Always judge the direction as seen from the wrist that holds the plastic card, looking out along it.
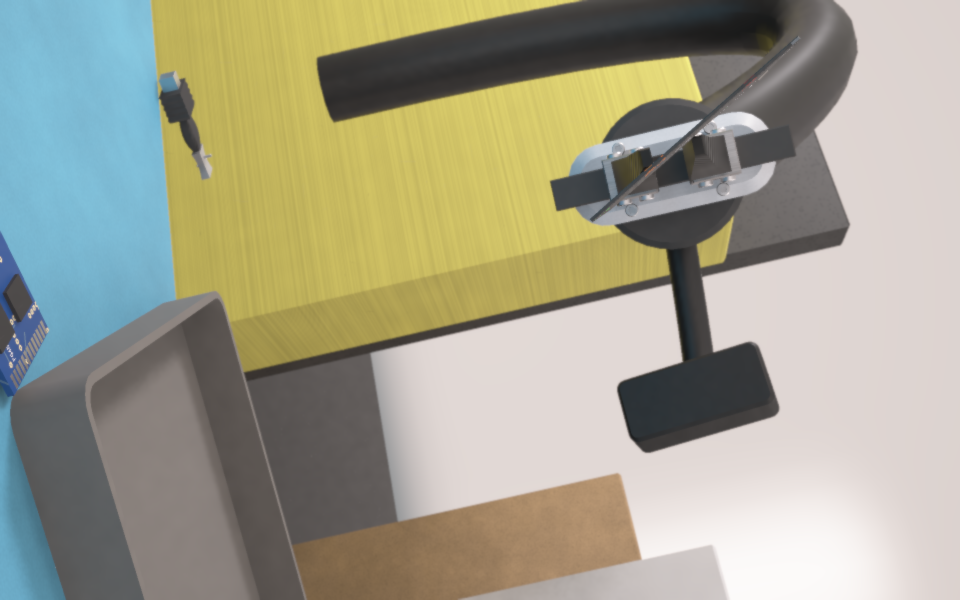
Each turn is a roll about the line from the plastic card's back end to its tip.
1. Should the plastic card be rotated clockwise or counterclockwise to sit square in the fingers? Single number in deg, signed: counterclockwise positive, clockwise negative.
+29
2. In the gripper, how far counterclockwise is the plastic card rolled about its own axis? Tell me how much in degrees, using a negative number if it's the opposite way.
-29
